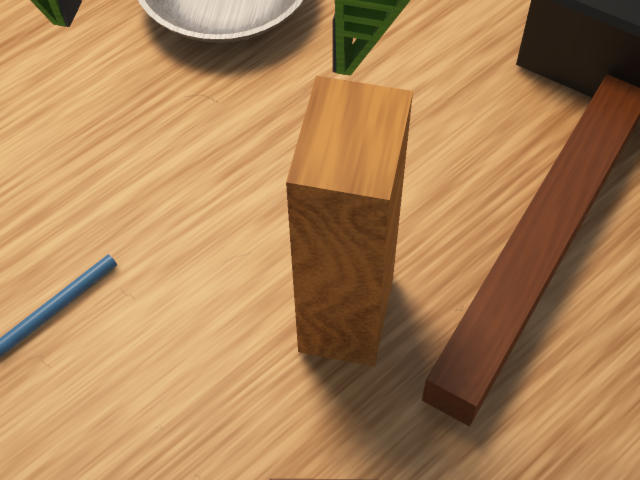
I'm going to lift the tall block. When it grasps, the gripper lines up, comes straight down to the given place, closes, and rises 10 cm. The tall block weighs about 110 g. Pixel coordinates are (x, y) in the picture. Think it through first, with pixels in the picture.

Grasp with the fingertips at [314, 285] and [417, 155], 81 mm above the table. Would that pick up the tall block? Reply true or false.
Way in: clear.
The fingers overlap it by 45 mm from their tips.
Width at the pads: 49 mm
Once gripped, the pads press on it about 10° from head-on.
Weight: about 110 g
Center of mass: [348, 237], 9 mm horizontally from the middle of where it's gripped
The pads can hold that.
Answer: true
